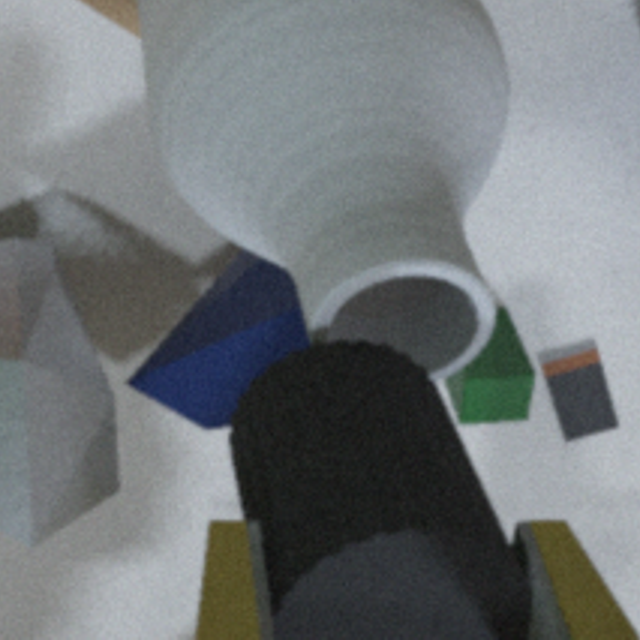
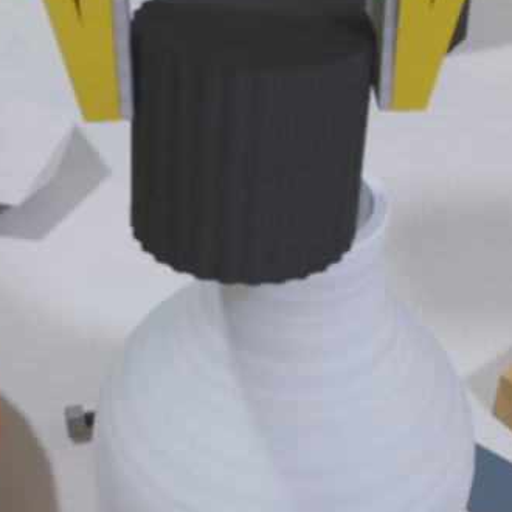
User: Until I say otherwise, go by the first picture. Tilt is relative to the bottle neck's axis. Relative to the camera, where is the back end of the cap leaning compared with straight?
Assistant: Toward the camera
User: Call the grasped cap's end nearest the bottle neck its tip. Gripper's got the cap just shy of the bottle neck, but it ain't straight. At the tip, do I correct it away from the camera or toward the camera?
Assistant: Toward
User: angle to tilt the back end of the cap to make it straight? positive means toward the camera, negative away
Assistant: -8.6°
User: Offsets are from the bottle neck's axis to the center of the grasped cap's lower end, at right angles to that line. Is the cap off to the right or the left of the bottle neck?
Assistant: It's off to the left.
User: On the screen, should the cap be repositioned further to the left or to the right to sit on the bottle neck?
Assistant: It should be repositioned further to the right.
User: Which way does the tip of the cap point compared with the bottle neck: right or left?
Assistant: Left
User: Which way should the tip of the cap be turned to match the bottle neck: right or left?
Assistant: Right
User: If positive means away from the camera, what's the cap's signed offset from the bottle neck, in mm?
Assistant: +9 mm
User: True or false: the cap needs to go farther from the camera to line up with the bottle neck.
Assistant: False
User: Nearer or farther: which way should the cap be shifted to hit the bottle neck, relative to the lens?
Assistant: Nearer
